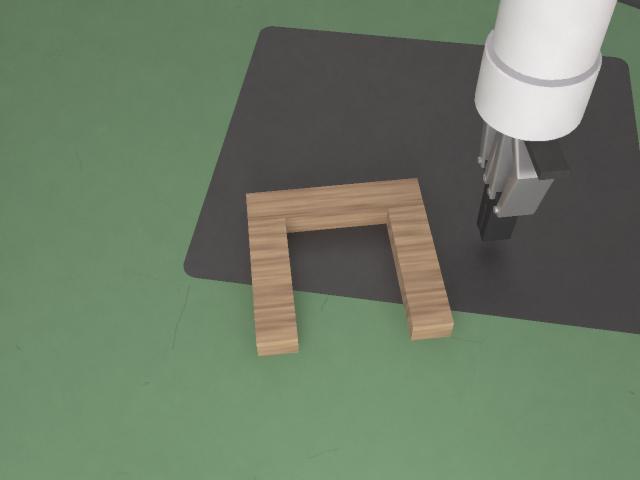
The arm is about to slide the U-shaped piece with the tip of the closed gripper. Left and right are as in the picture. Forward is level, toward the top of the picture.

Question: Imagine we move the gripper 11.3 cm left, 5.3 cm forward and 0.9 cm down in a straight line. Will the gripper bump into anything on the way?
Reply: Yes.
